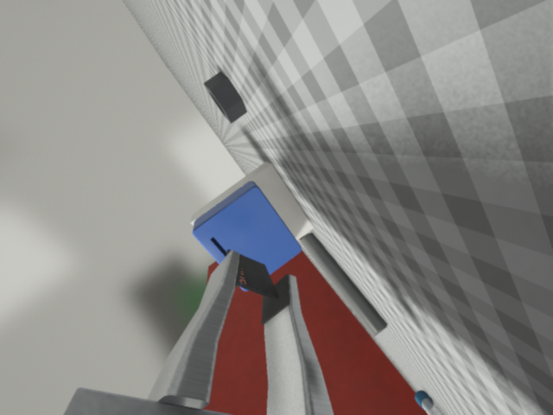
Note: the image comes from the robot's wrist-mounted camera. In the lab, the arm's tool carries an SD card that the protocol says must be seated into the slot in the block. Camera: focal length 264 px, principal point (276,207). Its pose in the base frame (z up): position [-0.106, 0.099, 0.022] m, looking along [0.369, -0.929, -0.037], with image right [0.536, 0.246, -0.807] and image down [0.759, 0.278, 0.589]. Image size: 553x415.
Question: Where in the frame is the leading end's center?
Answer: (246,258)
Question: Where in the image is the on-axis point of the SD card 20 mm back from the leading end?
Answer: (251,277)
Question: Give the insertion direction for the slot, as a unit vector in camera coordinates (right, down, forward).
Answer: [-0.25, -0.28, 0.93]
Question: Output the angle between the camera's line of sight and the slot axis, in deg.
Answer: 25.7
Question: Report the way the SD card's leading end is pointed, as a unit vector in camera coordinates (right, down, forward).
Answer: [-0.25, -0.28, 0.93]
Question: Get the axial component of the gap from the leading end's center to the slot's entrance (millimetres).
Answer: 27.7
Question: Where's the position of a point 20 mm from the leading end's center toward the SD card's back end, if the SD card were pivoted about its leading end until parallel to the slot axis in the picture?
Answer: (251,277)
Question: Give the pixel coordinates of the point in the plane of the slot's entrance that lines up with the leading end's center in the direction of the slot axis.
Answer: (240,239)
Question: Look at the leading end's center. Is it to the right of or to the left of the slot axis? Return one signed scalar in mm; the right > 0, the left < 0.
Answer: +12.3
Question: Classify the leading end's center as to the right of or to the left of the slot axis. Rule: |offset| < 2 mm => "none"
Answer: Right
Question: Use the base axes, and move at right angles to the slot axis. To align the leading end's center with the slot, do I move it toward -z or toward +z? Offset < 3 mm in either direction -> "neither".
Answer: +z
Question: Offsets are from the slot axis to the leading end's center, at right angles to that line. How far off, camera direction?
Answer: 5.9 mm too close to the camera.
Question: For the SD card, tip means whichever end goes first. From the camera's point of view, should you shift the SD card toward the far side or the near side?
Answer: The far side
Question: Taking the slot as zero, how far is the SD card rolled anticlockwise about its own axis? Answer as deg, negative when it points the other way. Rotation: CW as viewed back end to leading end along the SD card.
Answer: +25.3
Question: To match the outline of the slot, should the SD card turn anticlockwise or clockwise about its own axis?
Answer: Clockwise
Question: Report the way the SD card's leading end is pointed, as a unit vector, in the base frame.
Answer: [0.00, -1.00, 0.00]
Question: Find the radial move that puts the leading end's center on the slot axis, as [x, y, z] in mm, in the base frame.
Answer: [0.0, 0.0, 13.6]
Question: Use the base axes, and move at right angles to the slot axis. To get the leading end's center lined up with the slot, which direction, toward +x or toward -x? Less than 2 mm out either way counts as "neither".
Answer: neither
